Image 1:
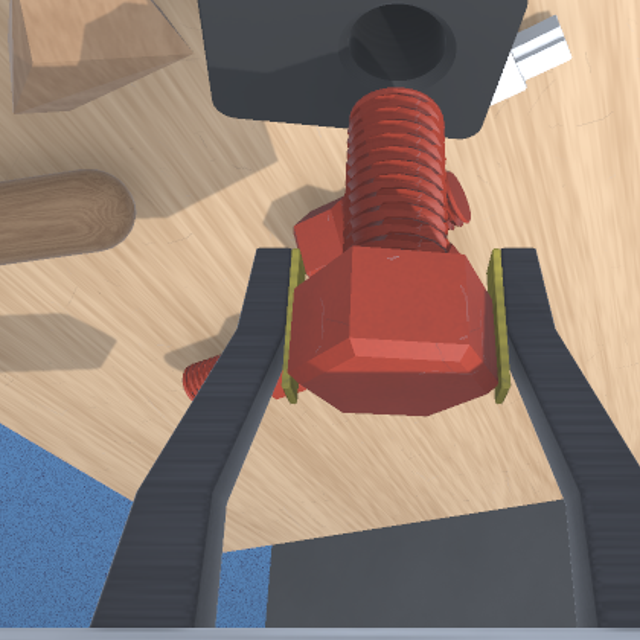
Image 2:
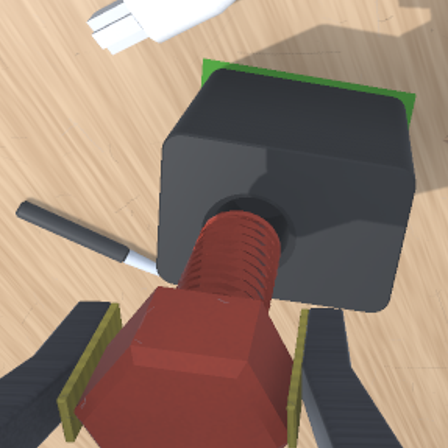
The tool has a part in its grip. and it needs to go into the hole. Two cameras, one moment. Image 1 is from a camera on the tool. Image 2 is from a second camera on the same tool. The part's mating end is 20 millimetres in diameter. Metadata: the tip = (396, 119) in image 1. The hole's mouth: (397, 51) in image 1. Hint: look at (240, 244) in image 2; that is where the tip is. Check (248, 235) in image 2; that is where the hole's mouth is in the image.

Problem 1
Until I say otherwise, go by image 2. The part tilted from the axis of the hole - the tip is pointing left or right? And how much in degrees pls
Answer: 0°

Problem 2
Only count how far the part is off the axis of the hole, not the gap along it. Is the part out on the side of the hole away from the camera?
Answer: No

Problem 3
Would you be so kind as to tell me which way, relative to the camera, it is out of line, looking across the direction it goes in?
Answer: Toward the camera

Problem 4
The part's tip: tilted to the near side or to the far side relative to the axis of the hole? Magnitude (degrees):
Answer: 1° to the near side

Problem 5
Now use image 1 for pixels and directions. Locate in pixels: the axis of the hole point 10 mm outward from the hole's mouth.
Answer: (397, 88)

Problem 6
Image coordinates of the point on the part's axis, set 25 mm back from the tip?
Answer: (395, 221)

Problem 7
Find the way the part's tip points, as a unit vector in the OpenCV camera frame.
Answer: [0.00, -0.89, 0.45]

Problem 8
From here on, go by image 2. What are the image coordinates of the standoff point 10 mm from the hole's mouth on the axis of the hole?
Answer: (242, 256)

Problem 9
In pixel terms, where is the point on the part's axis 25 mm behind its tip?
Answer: (220, 308)

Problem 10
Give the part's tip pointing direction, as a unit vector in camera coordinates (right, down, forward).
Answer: [0.01, -0.45, 0.89]

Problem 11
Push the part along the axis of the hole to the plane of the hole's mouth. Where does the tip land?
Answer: (249, 217)

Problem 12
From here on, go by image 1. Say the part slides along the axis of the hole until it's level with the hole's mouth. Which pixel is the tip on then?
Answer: (396, 71)
